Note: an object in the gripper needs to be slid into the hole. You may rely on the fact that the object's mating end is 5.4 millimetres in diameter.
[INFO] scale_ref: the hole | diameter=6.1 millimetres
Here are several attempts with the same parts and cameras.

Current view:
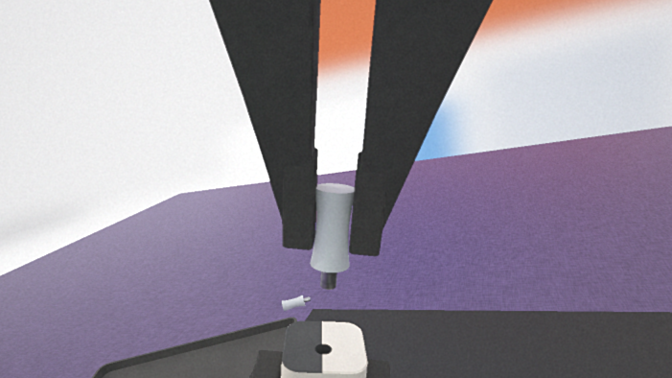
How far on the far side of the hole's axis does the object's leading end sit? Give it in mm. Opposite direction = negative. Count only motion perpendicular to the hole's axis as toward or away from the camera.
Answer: 0.0
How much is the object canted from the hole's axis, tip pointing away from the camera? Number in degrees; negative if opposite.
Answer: 0.0
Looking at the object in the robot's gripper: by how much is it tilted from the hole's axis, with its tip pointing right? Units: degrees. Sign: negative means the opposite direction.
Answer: 0.0
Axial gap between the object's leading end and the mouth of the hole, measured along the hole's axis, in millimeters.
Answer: 24.6 mm

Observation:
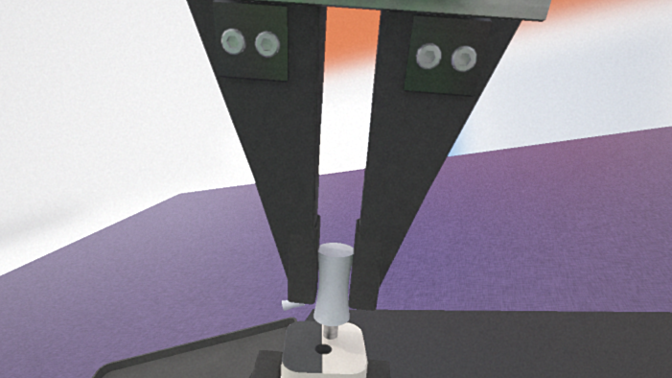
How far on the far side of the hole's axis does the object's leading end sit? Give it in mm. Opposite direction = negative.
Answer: 5.7
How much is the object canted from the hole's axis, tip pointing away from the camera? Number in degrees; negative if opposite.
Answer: 0.0
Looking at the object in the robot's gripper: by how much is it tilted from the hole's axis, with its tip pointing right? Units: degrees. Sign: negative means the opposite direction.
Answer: 0.7
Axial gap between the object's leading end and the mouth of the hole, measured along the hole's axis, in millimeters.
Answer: 1.9 mm

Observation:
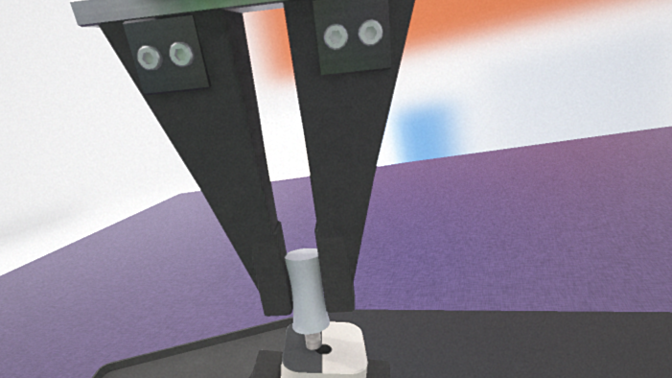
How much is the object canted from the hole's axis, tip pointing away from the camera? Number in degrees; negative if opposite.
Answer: -5.3
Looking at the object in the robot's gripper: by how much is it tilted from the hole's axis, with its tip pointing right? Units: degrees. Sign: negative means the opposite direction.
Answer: 9.6
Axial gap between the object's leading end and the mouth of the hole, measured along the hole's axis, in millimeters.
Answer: 1.2 mm

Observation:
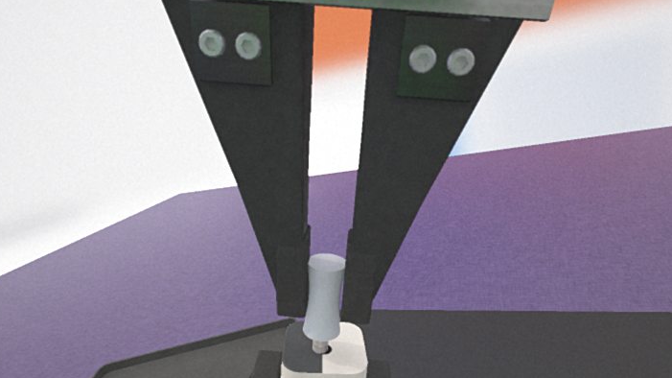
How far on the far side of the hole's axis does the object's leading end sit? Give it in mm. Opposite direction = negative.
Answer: -0.6
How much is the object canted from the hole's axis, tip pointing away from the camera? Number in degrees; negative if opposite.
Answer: 2.3
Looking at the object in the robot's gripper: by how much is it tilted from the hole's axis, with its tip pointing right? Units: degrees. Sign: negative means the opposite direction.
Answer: -0.5
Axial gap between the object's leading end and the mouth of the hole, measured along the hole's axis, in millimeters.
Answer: 0.5 mm

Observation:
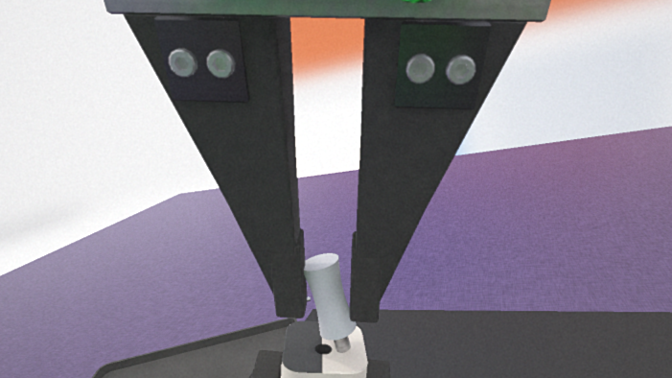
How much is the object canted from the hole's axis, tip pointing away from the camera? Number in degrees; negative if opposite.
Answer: -0.5
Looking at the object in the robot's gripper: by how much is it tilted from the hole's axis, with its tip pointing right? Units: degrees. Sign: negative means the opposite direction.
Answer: 18.2
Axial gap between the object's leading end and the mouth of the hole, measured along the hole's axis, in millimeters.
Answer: 0.9 mm

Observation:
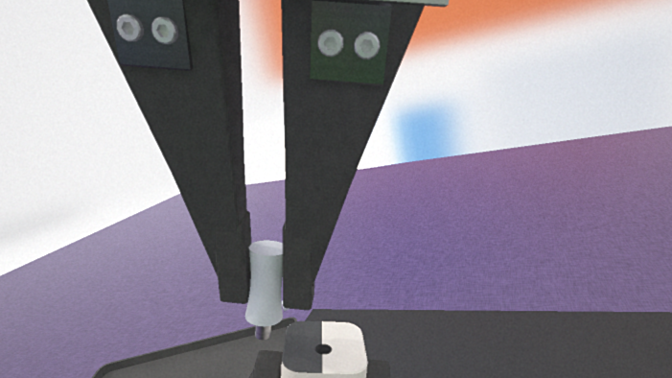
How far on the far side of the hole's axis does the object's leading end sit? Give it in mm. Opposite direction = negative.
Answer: 4.1
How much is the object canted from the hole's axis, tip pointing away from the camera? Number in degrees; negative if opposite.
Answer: 0.3
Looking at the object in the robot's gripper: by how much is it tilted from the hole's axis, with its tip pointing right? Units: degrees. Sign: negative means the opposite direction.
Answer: -2.3
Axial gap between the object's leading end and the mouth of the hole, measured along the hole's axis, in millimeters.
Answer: 2.3 mm

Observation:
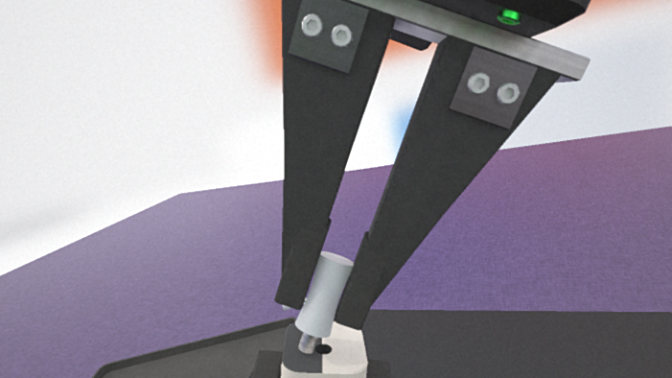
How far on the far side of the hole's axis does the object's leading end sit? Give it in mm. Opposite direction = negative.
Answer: -2.4
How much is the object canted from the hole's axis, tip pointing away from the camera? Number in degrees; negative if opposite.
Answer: -11.4
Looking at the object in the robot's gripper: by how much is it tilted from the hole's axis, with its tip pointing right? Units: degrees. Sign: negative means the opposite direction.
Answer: -14.8
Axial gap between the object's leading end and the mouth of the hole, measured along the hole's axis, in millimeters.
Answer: 1.2 mm
